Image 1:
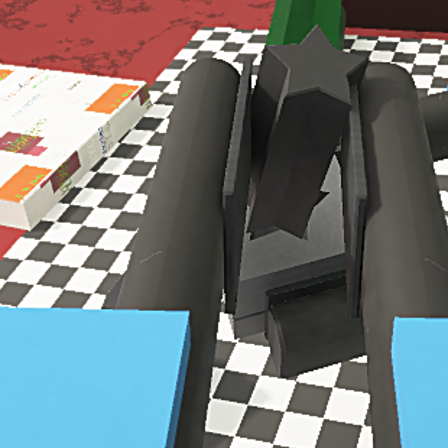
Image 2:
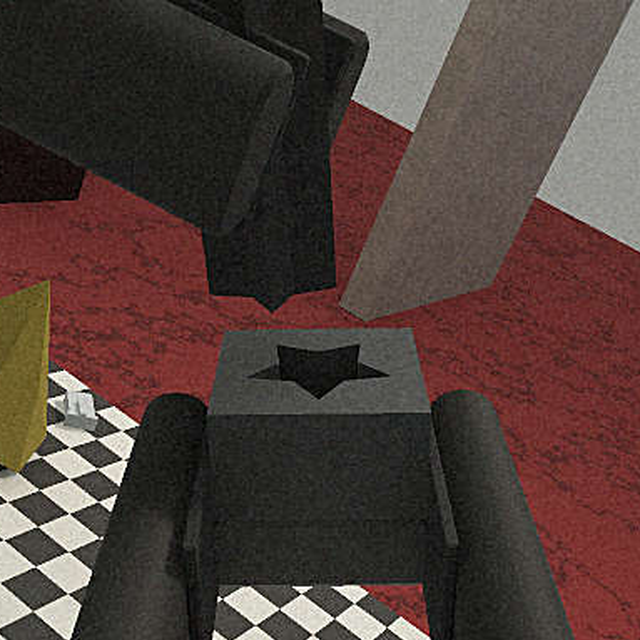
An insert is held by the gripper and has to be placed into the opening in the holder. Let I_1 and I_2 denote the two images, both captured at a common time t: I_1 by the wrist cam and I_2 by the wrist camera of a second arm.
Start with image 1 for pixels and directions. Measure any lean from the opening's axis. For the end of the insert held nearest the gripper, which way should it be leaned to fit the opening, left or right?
left
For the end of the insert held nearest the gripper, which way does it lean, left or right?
right
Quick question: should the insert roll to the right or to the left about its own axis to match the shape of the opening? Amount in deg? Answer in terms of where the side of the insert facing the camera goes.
1° left
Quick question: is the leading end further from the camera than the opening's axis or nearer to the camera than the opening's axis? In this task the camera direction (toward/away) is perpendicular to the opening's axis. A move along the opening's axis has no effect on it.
nearer
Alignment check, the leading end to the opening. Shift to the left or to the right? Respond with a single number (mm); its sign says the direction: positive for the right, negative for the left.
1
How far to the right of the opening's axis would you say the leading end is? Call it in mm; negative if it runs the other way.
-1
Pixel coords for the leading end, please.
x=274, y=204
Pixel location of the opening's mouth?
x=281, y=205
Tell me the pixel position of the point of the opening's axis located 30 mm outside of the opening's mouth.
x=282, y=102
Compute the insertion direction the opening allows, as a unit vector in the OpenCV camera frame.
[-0.02, 0.64, 0.77]
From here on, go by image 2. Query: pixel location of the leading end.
x=273, y=283
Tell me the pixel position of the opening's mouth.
x=318, y=367
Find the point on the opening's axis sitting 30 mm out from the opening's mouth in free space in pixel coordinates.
x=315, y=115
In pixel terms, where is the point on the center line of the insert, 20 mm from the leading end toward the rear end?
x=258, y=120
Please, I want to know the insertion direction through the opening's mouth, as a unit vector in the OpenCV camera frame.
[0.01, 0.90, 0.44]
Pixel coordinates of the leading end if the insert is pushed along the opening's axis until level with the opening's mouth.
x=275, y=358
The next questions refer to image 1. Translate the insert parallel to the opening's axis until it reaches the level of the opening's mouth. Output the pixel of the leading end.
x=274, y=233
